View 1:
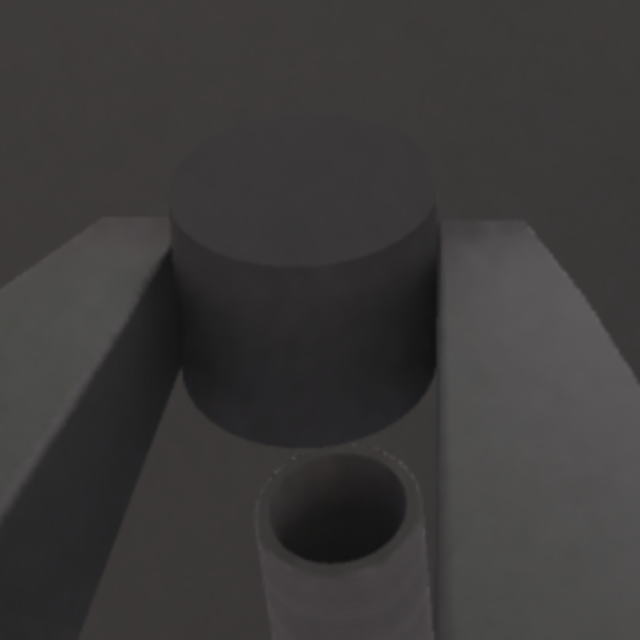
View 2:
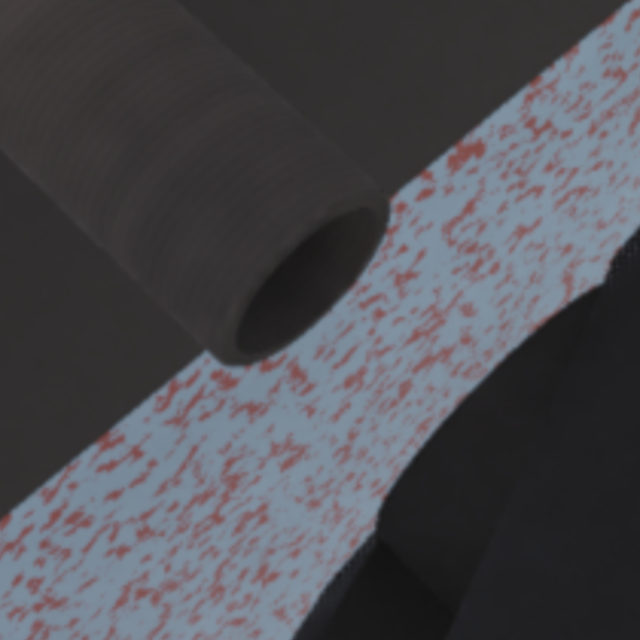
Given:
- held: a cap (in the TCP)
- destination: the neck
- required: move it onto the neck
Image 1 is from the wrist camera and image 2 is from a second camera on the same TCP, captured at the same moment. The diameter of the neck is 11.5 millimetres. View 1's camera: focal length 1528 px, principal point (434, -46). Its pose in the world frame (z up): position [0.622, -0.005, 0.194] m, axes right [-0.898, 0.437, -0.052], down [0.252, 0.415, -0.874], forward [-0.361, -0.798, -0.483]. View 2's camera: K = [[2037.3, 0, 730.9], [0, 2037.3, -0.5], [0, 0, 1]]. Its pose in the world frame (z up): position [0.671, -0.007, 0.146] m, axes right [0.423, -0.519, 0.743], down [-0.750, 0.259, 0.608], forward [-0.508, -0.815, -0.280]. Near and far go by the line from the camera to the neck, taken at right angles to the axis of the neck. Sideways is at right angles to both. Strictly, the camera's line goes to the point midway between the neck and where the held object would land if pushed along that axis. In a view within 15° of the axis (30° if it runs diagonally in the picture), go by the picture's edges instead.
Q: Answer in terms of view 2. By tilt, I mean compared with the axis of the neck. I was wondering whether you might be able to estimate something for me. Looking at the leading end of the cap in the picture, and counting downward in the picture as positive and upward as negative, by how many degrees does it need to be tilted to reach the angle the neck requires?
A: +2°
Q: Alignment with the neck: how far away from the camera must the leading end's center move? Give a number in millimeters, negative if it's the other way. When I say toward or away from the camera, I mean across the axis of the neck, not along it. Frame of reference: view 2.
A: -2.2
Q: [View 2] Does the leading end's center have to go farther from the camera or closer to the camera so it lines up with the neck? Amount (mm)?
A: 2.2 mm closer
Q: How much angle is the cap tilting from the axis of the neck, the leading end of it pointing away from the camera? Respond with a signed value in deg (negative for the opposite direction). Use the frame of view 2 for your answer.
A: -4
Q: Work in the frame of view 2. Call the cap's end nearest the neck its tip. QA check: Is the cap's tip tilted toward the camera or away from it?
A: The tip is tilted 4° toward the camera.
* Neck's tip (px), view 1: (338, 506)
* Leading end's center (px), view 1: (310, 360)
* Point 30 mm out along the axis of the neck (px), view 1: (296, 149)
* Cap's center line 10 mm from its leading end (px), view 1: (305, 236)
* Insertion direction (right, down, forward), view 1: [0.05, 0.87, 0.48]
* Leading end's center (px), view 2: (499, 403)
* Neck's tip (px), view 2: (309, 281)
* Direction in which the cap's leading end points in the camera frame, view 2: [-0.72, -0.66, 0.22]
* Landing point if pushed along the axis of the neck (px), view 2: (347, 262)
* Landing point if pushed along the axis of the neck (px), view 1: (324, 475)
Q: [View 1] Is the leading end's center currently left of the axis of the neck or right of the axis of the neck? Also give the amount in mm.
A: 0.7 mm left
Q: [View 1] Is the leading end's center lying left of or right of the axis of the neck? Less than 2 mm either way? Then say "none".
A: none
